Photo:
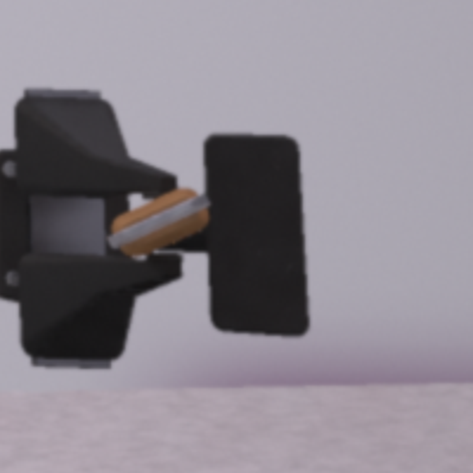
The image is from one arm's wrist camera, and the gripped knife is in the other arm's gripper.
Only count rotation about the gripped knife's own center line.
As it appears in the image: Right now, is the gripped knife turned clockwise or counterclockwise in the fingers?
counterclockwise
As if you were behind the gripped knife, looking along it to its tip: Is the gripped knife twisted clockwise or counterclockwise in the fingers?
clockwise
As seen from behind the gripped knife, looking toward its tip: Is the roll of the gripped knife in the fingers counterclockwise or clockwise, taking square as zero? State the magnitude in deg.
clockwise, 26°
